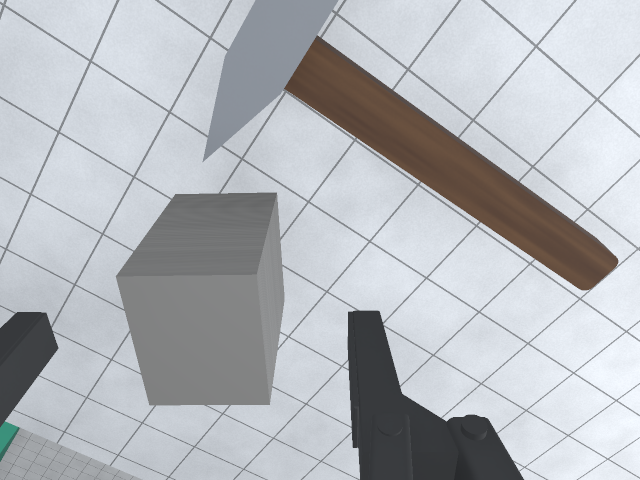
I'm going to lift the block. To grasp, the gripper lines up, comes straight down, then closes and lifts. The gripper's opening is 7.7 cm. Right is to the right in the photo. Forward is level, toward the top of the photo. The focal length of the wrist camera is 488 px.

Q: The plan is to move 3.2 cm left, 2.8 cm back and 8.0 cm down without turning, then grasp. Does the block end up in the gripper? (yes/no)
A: no

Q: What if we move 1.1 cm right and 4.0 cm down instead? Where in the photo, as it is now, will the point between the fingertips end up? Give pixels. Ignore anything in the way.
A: [261, 253]

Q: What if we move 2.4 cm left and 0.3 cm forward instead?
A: [104, 318]

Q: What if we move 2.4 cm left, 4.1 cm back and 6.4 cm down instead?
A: [190, 310]
